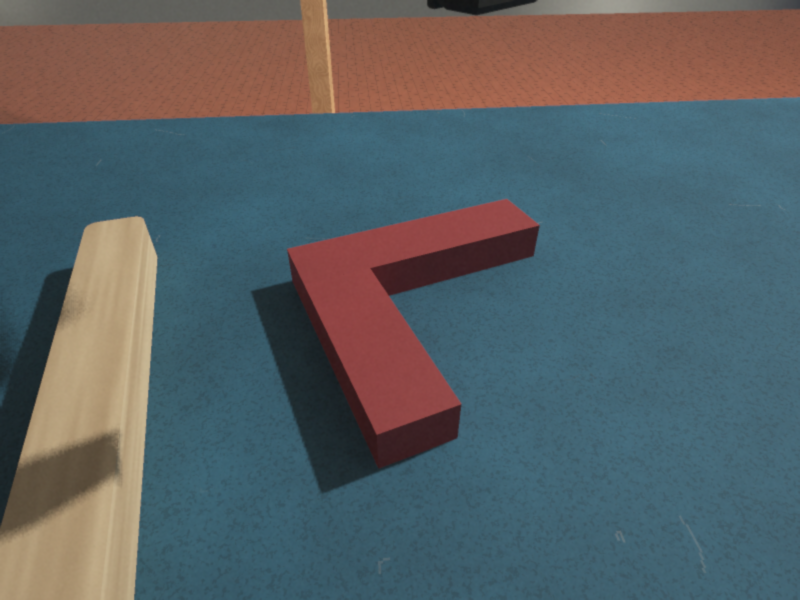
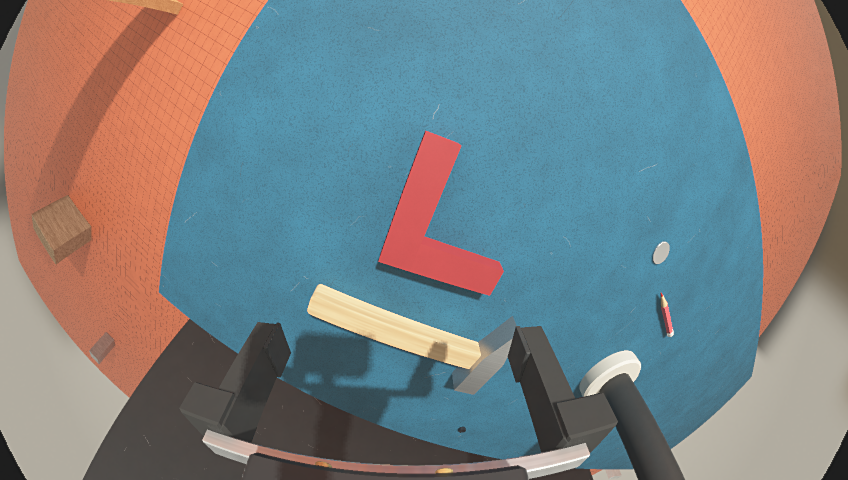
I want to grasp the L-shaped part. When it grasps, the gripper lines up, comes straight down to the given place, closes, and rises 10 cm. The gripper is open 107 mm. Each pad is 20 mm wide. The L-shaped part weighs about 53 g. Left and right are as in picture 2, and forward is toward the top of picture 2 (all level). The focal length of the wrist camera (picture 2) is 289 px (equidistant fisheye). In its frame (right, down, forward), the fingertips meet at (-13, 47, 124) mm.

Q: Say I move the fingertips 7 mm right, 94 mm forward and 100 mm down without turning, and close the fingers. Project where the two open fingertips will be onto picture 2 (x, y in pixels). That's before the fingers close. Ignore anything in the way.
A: (332, 119) and (493, 119)

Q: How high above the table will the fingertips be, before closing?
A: 4 mm

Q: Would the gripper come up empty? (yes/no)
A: yes

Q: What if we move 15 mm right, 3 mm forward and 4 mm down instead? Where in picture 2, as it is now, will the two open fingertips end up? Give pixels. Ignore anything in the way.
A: (314, 330) and (538, 329)

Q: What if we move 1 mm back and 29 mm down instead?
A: (304, 304) and (497, 306)

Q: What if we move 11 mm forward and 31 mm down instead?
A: (301, 285) and (499, 286)

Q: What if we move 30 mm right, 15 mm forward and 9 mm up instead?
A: (334, 331) and (583, 324)

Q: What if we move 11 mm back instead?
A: (292, 353) and (507, 357)

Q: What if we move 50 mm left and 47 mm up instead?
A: (166, 390) and (400, 439)

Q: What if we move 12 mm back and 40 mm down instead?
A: (313, 308) and (490, 309)

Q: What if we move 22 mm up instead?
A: (270, 372) and (523, 378)
